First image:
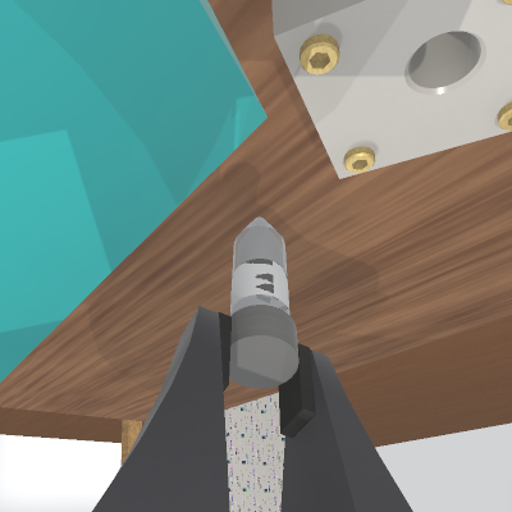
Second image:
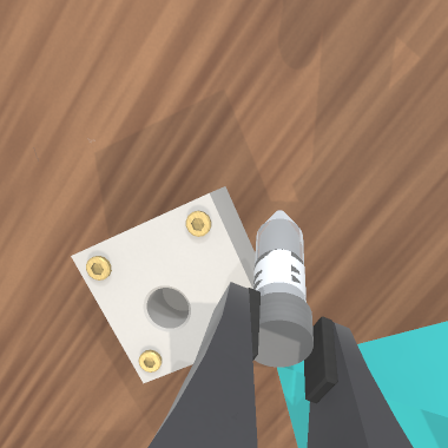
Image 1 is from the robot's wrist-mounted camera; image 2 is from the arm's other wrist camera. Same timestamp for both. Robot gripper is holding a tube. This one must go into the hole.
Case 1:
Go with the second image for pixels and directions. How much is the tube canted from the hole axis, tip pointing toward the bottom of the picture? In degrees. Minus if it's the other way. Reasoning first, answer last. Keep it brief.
Tip at (279, 215)
30 mm back along its center line: (279, 307)
If it were straight, that would be at (272, 235)
The difference has a component of 75.6 px toward the bottom of the picture
At about 5.61 px/mm, that's 75.6 / 5.61 = 13.5 mm
Its back end leans asin(13.5 / 30) = 27° that way, so its tip points toward the top of the picture
Final answer: -27
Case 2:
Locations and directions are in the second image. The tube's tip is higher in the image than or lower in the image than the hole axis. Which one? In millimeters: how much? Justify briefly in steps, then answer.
Tip at (279, 215), hole at (167, 309)
Gap along the axis ≈ 12.1 mm
Pushed straight in, it lands at (282, 209)
Its miss has a component of 100.6 px toward the top of the picture
Scale that way ≈ 3.9 px/mm
Offset = 100.6 / 3.9 = 25.8 mm
Final answer: 25.8 mm higher
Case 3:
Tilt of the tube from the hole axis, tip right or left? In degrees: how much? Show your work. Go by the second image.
Tip at (279, 215)
30 mm back along its center line: (279, 307)
If it were straight, that would be at (272, 235)
The difference has a component of 5.7 px right
At about 5.67 px/mm, that's 5.7 / 5.67 = 1.0 mm
Its back end leans asin(1.0 / 30) = 2° that way, so its tip points left
Final answer: 2° left
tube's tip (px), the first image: (259, 222)
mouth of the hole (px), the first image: (444, 64)
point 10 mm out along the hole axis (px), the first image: (452, 116)
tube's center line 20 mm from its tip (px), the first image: (259, 284)
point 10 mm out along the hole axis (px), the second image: (157, 320)
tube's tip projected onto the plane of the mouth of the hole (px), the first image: (257, 170)
